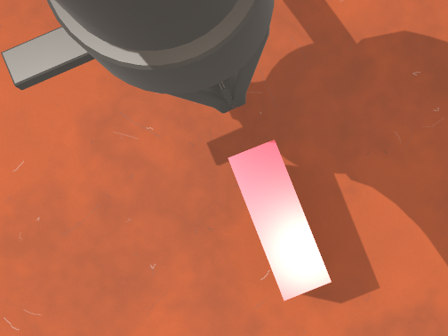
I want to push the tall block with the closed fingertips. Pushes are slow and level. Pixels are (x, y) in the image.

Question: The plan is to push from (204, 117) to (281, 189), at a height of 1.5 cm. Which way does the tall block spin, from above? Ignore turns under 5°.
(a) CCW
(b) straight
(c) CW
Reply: c
